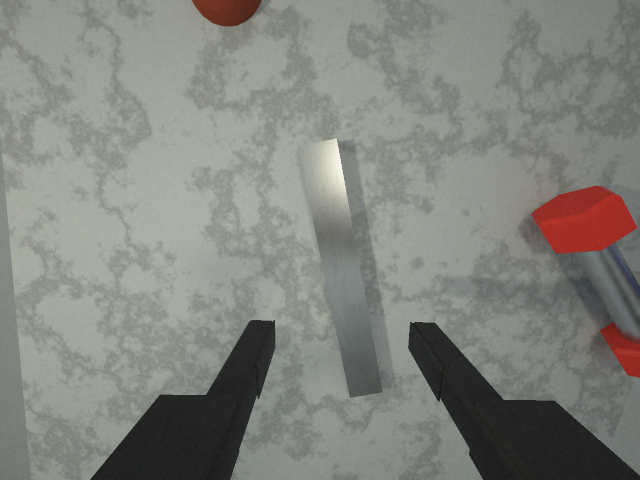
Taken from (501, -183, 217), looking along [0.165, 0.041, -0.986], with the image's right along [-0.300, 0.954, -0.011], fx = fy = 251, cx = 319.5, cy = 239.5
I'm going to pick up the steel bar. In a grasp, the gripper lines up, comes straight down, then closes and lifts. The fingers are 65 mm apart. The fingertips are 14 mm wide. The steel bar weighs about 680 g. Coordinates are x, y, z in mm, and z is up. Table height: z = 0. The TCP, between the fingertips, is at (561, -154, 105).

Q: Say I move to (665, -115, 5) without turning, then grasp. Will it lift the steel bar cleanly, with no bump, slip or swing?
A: No.

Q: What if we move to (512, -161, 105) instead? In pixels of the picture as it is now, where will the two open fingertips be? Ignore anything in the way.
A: (290, 234) and (434, 235)

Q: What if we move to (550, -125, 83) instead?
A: (336, 309) and (450, 311)
